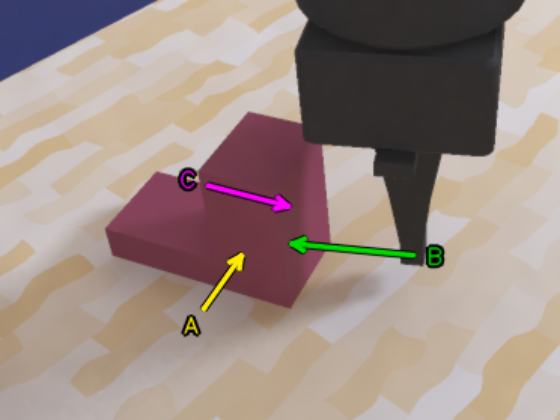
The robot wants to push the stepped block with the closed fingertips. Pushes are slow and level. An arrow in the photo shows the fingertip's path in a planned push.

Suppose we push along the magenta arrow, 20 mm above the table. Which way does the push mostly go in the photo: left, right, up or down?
right

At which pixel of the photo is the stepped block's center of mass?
(243, 215)

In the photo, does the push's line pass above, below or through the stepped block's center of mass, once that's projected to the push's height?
Above it

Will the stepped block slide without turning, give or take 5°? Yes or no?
No
